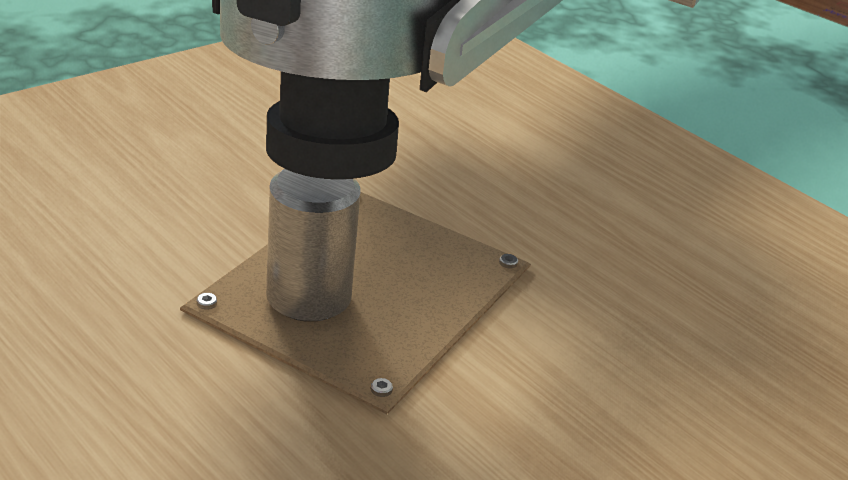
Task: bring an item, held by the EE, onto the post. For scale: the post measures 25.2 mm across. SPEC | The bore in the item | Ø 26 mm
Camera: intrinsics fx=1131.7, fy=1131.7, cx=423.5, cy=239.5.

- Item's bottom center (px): (331,151)
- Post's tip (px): (315,181)
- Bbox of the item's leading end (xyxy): [265, 125, 395, 179]
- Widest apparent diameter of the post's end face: 77 px
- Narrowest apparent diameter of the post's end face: 40 px
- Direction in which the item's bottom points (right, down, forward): [-0.09, 0.88, 0.47]
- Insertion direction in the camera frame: [-0.10, 0.82, 0.56]
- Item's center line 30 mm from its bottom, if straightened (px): (338,45)
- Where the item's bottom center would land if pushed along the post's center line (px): (327,208)
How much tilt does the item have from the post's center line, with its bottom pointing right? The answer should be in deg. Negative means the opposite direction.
1
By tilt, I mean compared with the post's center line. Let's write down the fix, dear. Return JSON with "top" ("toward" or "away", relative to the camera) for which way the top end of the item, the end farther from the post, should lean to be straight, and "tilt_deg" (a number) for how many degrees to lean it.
{"top": "toward", "tilt_deg": 6}
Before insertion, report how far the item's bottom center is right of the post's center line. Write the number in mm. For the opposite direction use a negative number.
4
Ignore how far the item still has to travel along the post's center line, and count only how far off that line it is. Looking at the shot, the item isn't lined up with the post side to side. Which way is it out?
Right
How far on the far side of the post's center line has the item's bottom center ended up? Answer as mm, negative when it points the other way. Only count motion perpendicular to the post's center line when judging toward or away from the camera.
-13
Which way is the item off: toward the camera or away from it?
Toward the camera, 13 mm.
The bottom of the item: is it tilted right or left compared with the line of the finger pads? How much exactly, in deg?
Right, 5 degrees
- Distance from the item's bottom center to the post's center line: 14 mm
